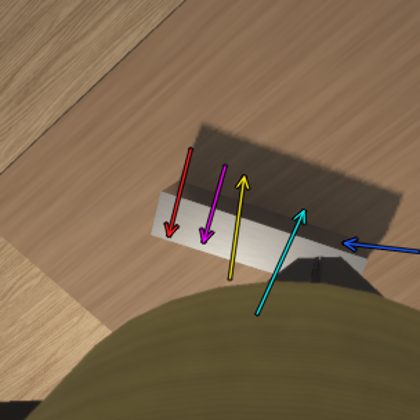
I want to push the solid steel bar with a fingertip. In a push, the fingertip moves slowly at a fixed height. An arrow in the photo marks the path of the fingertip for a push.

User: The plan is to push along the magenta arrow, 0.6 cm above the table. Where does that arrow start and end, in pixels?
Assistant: From [225, 165] to [203, 241]

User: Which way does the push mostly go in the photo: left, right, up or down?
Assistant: down

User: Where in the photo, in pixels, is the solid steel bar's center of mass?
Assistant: [264, 239]

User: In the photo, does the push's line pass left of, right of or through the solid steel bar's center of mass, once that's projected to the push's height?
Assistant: Left of it

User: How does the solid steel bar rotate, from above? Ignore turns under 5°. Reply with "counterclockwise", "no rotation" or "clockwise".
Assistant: counterclockwise
